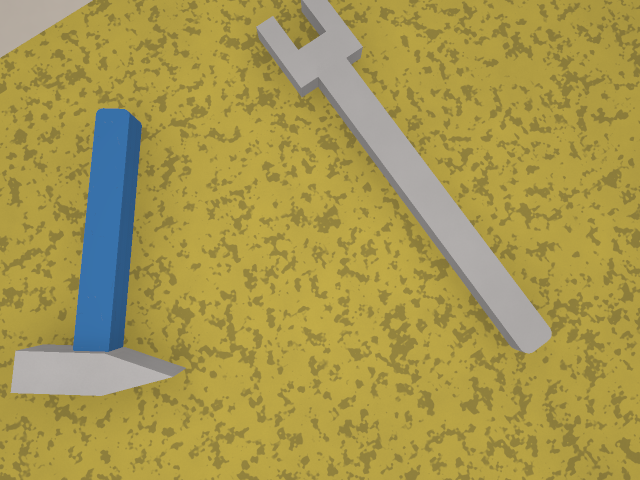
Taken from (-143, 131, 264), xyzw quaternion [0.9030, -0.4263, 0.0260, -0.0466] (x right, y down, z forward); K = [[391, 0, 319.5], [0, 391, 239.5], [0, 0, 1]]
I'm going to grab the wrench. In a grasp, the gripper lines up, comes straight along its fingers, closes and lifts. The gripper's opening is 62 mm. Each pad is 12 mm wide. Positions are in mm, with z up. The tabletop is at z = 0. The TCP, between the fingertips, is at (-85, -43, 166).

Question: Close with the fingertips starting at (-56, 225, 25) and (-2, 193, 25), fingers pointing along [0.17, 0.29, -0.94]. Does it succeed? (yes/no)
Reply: no
